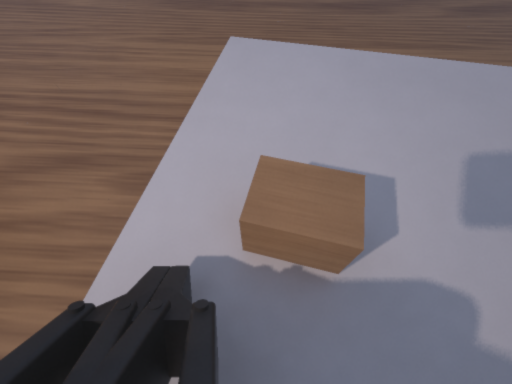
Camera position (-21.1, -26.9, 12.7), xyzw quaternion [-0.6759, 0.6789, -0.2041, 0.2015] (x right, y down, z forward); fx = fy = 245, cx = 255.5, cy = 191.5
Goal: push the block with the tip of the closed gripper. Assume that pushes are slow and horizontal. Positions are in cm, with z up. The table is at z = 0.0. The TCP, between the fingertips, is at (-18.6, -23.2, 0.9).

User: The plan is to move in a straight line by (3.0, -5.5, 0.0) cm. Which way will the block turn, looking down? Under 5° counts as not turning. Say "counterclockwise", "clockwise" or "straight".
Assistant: clockwise

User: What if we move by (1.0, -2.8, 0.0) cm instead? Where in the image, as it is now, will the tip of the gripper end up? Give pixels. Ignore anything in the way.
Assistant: (235, 266)

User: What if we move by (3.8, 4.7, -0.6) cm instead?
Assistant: (104, 219)

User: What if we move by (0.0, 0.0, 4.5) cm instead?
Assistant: (131, 254)

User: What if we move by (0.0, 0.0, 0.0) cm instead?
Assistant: (173, 288)
